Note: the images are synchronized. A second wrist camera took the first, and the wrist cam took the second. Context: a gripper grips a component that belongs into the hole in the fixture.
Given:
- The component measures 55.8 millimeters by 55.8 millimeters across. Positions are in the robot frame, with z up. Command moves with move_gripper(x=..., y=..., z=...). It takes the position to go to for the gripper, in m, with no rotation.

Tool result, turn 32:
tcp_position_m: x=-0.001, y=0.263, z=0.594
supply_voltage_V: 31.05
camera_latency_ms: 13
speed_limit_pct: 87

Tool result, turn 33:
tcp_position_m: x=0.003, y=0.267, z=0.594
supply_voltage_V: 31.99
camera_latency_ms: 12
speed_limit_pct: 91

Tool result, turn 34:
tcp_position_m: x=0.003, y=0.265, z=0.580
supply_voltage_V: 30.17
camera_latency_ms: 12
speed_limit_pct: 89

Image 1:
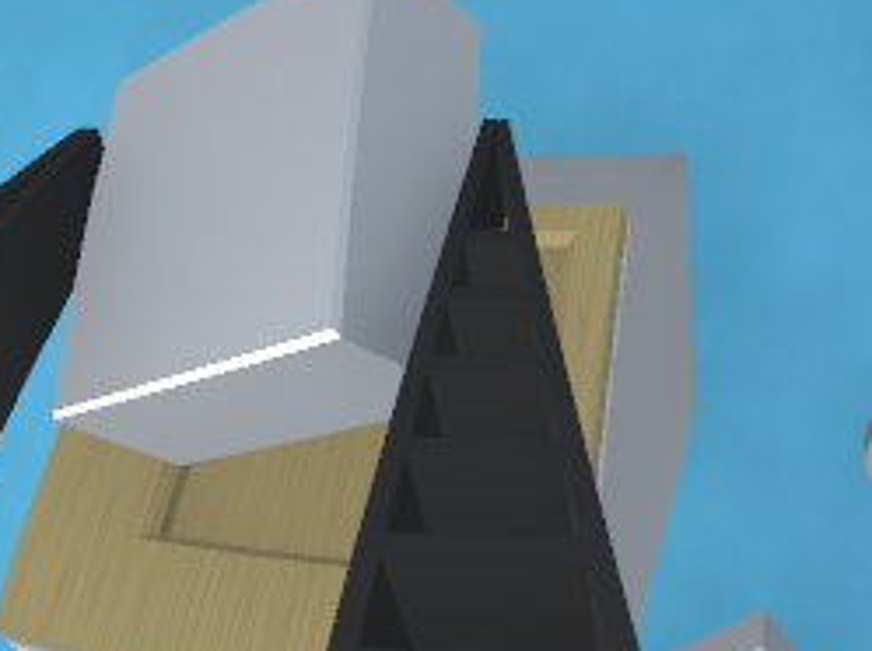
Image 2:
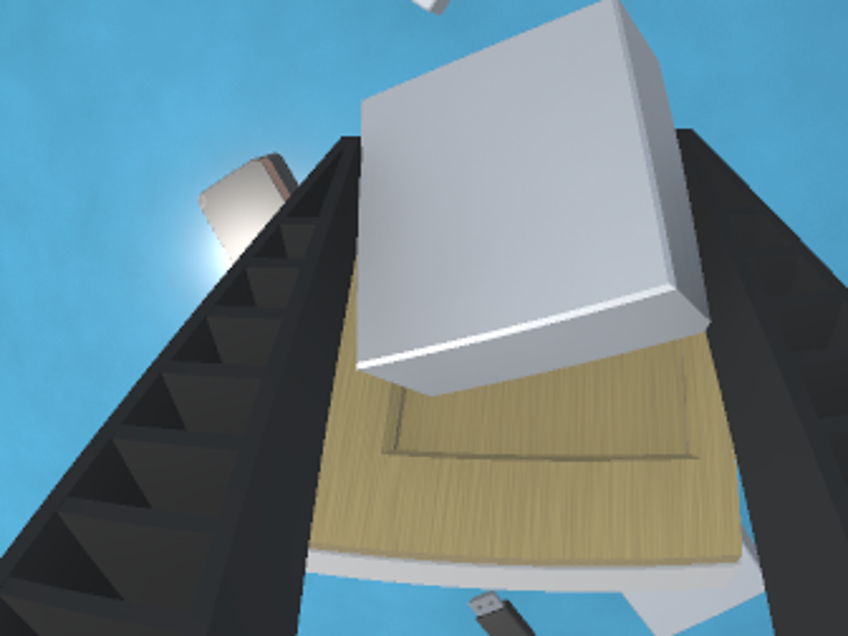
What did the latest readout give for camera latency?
12 ms
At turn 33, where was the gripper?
x=0.003, y=0.267, z=0.594
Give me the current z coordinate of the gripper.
0.580 m
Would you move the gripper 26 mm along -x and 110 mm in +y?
move_gripper(x=-0.023, y=0.375, z=0.580)
